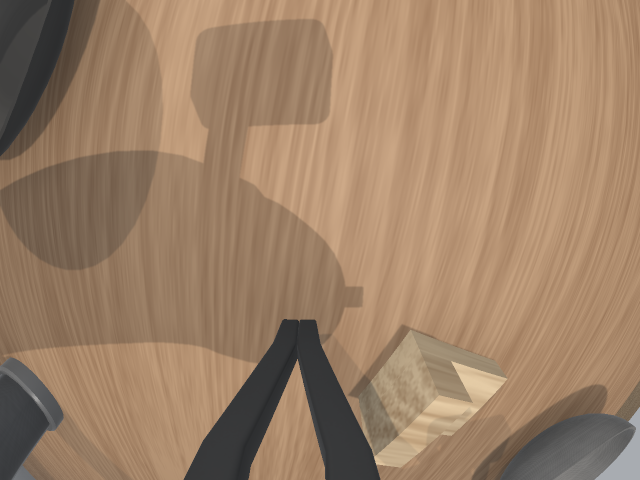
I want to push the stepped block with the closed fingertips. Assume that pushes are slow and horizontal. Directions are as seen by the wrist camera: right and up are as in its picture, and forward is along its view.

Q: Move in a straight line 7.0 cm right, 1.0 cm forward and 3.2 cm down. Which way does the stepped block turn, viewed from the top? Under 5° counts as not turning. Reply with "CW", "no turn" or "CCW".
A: CW
